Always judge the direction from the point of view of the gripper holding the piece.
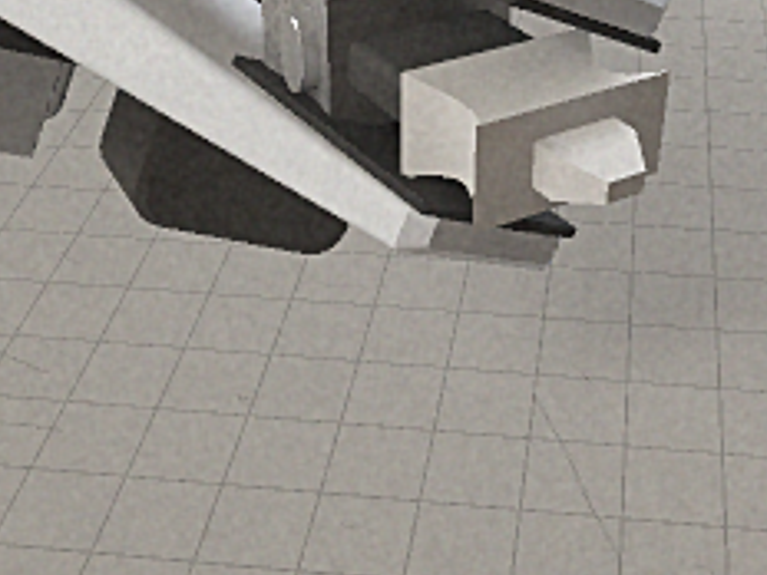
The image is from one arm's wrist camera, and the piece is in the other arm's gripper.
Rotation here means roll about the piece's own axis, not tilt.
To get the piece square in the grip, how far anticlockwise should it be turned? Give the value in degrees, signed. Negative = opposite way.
+25.9

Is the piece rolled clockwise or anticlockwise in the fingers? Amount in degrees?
25.9° clockwise
